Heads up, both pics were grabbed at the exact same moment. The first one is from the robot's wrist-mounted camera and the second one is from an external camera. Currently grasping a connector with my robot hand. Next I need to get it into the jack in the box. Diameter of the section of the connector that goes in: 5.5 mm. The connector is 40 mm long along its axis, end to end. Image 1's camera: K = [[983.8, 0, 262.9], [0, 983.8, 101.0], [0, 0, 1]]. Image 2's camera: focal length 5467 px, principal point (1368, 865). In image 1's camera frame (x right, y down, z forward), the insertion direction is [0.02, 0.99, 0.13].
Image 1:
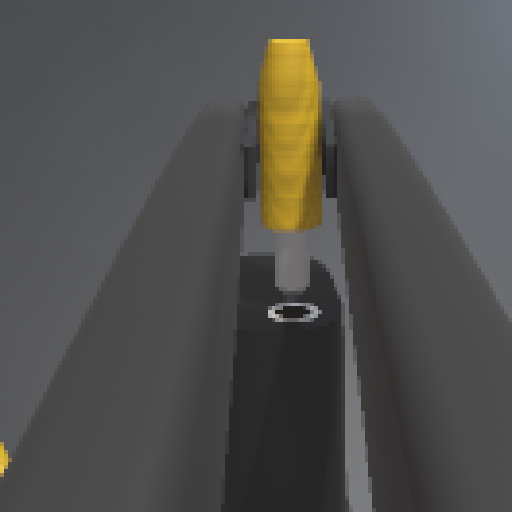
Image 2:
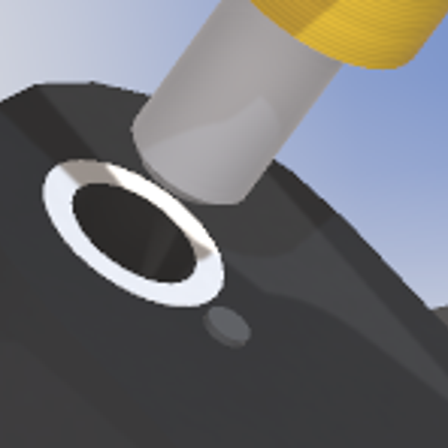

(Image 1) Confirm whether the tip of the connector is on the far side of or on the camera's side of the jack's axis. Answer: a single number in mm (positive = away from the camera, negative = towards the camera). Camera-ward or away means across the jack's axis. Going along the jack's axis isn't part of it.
0

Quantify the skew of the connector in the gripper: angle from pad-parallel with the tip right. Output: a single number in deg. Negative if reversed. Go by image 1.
0.1
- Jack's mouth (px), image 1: (293, 312)
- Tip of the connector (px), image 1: (292, 289)
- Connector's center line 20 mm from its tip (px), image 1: (290, 167)
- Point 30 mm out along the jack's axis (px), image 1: (289, 128)
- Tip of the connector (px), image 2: (180, 171)
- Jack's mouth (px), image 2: (134, 233)
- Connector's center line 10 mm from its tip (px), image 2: (304, 2)
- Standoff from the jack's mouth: 4 mm
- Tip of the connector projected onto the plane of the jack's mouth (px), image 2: (134, 233)
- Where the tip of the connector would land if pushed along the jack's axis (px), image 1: (293, 312)

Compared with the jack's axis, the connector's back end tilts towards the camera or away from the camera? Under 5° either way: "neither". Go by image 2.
neither
